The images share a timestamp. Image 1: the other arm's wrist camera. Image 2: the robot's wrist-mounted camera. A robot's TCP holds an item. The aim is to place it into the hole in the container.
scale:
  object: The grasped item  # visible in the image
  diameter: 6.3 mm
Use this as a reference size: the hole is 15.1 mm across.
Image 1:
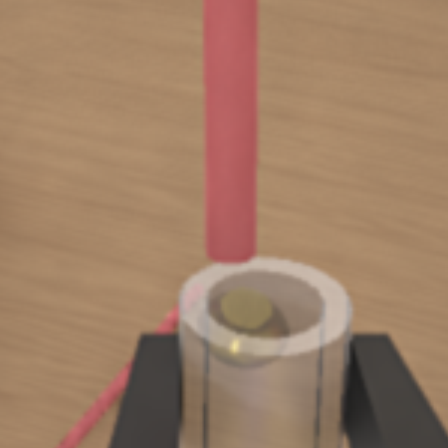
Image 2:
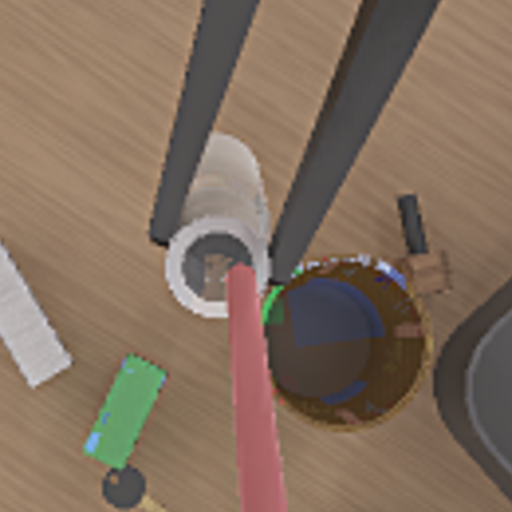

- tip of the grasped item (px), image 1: x=231, y=251
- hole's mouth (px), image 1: x=264, y=302
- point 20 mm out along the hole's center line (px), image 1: x=269, y=158
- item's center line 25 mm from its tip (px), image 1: x=230, y=57
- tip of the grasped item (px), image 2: x=240, y=279
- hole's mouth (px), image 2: x=217, y=267
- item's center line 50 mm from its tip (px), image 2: x=250, y=372
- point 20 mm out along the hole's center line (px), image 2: x=219, y=294
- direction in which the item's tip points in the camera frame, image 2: [0.01, -0.31, 0.95]
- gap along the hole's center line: 8.0 mm
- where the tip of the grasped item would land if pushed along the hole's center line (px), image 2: x=239, y=269
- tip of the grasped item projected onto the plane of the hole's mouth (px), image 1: x=230, y=308

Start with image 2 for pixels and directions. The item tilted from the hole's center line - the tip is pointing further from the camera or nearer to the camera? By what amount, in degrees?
nearer, 3°

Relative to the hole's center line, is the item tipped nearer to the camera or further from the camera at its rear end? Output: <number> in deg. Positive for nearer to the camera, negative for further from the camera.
-3

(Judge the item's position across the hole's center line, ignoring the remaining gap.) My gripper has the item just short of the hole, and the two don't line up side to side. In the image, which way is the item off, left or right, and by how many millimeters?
Right, 4.5 mm
